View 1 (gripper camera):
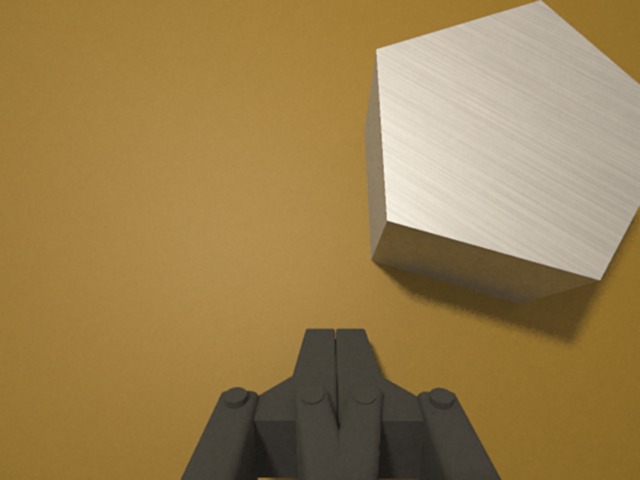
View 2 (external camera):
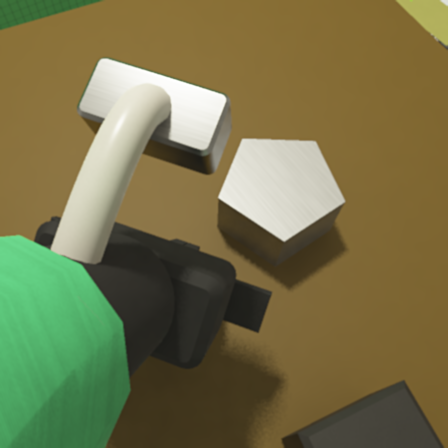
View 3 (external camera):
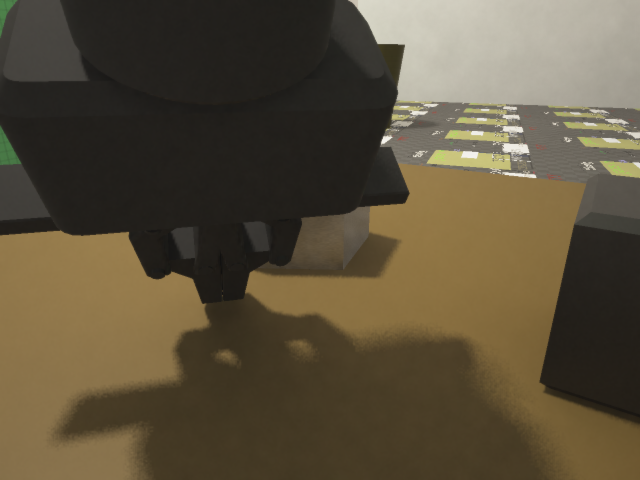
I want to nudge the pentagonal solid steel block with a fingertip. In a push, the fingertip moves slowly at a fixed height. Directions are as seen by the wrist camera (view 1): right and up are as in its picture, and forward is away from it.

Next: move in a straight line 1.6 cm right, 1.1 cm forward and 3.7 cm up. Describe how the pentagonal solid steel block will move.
It slides, and turns clockwise by about 15° (seen from above).

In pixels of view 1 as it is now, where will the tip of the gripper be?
(387, 217)

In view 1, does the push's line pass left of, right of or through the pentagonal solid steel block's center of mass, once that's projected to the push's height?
Left of it

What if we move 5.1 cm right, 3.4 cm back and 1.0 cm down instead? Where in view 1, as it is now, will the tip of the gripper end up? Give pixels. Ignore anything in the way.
(607, 454)
